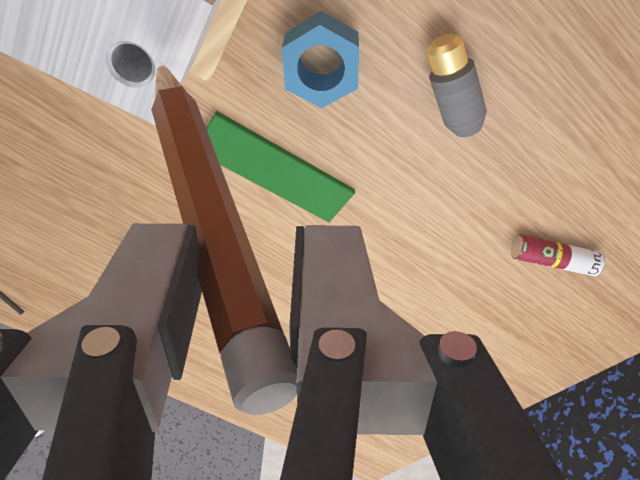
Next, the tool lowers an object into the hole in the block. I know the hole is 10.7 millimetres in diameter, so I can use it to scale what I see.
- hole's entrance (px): (130, 65)
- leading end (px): (159, 61)
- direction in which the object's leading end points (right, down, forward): [-0.35, -0.70, 0.63]
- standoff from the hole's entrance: 4.2 mm
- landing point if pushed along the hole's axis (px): (163, 54)
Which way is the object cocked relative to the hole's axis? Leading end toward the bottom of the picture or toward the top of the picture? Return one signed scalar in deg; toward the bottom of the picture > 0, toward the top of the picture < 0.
-6
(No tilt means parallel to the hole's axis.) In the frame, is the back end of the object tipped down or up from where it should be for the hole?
down
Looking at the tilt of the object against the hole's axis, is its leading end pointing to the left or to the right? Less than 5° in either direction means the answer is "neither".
left
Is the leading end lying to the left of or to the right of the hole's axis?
right
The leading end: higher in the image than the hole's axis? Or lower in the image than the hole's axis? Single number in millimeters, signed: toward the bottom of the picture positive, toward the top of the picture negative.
-2.9
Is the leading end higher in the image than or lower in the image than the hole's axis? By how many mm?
higher, 2.9 mm
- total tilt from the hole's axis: 23°
